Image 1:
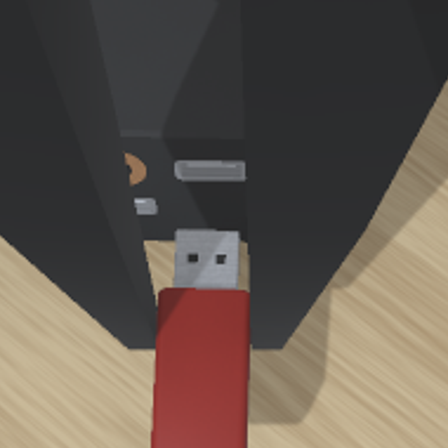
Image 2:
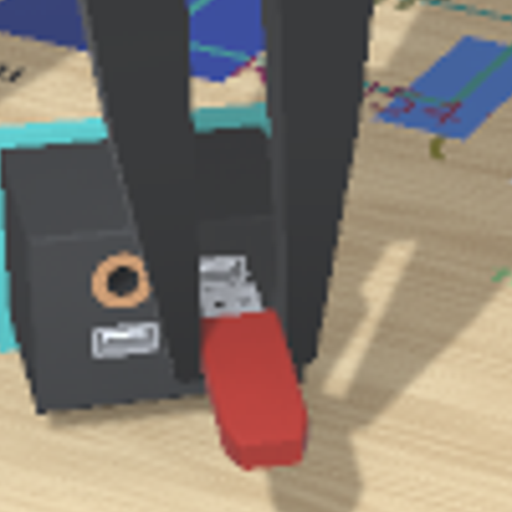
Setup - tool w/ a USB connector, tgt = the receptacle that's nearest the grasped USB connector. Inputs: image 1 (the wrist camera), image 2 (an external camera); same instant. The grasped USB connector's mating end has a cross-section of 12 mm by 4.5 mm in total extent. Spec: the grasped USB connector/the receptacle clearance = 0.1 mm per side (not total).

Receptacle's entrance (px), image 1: (211, 170)
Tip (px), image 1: (208, 233)
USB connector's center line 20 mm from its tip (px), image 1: (204, 336)
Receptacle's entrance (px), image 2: (213, 272)
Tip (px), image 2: (226, 294)
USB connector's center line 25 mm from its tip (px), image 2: (247, 369)
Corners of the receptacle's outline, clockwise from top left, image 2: (184, 265), (241, 259), (241, 278), (185, 284)
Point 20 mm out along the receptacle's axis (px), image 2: (231, 317)
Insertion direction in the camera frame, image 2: [-0.28, -0.53, 0.80]
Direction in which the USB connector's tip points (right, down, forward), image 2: [-0.25, -0.66, 0.71]
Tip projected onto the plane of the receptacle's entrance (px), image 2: (212, 258)
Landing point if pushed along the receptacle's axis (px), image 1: (209, 161)

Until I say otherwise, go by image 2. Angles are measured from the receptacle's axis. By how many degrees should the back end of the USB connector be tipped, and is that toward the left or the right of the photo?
4°, toward the right.

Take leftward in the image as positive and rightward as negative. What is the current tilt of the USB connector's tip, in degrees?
-4°

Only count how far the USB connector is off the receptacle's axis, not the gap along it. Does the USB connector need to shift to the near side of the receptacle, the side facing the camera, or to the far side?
far

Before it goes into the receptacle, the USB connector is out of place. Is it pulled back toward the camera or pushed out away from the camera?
Pulled back

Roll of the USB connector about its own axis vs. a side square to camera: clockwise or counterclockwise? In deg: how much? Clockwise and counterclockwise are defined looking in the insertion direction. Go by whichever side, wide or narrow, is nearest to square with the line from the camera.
11° clockwise

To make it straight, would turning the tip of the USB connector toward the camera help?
No
